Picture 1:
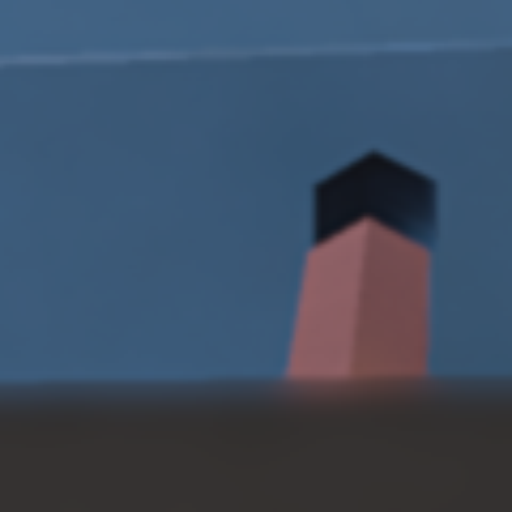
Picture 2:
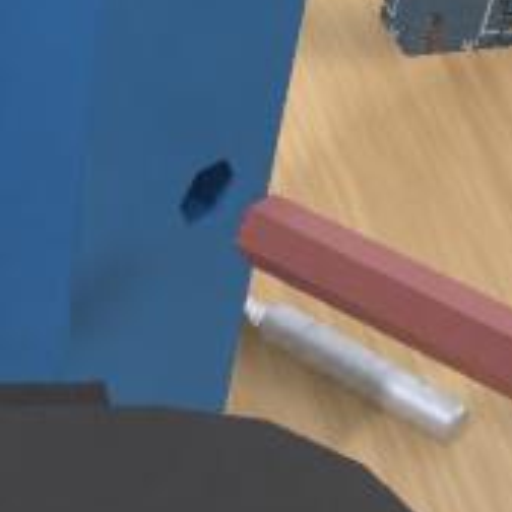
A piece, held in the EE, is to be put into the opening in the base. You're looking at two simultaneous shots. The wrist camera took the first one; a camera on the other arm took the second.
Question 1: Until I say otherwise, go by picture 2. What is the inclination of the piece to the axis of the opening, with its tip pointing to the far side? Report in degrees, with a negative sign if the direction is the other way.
-1
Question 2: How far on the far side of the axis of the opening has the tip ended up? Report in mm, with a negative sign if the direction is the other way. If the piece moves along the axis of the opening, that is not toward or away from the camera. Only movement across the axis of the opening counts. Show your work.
Picture 2: tip at (255, 225), opening at (207, 193)
Picture 1: tip at (369, 282), opening at (375, 216)
Let g be the gap along the axis, d the offset away from picture 2's camera, and s the offset downward in picture 2
s ≈ -0.2 mm
In picture 2 it looks 6.7 mm out along the axis: 0.84 g + 0.54 d = 6.7
In picture 1 it looks 3.9 mm out along the axis: 0.39 g - 0.58 d + 0.72 s = 3.9
Solving: g = 8.7 mm, d = -1.1 mm
Answer: -1.1
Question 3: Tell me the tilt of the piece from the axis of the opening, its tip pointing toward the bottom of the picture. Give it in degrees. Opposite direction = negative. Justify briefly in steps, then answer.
Tip at (255, 225)
30 mm back along its center line: (474, 335)
If it were straight, that would be at (450, 367)
The difference has a component of 39.9 px toward the top of the picture
At about 9.73 px/mm, that's 39.9 / 9.73 = 4.1 mm
Its rear end leans asin(4.1 / 30) = 8° that way, so its tip points toward the bottom of the picture
Answer: 8
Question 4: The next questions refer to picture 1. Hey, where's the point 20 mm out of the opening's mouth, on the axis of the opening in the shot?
(395, 349)
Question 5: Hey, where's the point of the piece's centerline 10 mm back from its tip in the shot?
(363, 335)
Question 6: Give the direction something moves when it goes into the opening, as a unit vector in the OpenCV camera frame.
[-0.07, -0.53, 0.85]
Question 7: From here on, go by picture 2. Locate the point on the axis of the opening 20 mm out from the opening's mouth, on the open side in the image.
(328, 280)
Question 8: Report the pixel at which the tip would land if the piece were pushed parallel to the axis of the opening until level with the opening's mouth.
(204, 188)
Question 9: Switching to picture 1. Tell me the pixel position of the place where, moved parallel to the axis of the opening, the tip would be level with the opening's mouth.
(361, 227)
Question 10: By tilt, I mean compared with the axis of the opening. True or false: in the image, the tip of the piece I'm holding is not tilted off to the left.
True
